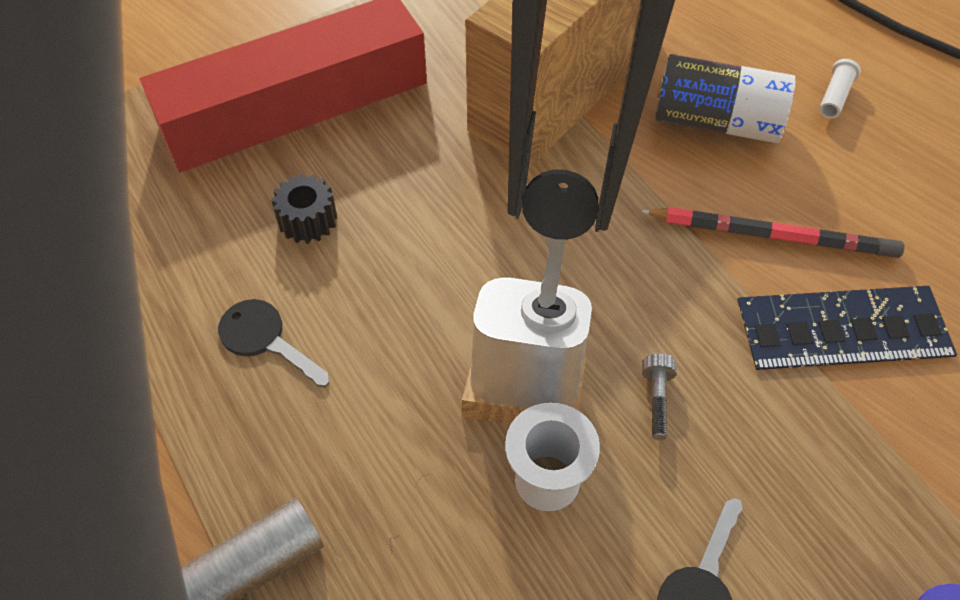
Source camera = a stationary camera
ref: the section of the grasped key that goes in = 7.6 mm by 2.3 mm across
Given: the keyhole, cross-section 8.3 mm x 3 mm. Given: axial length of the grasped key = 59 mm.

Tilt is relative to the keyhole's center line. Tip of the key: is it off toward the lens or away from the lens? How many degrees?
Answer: Toward the lens, 5°
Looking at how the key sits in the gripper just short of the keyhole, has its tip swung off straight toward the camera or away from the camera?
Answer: Its tip has swung 5° toward the camera.
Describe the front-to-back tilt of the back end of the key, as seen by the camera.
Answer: Leaning away from the camera
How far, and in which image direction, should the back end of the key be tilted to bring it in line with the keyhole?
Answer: 2° to the left
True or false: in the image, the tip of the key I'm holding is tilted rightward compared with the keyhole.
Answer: False
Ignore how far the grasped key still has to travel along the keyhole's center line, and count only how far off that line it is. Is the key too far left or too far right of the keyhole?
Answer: left
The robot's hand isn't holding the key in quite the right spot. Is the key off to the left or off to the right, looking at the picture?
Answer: It's off to the left.
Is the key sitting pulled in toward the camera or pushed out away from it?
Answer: Pulled in toward the camera, 3.6 mm.
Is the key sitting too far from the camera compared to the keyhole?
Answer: No
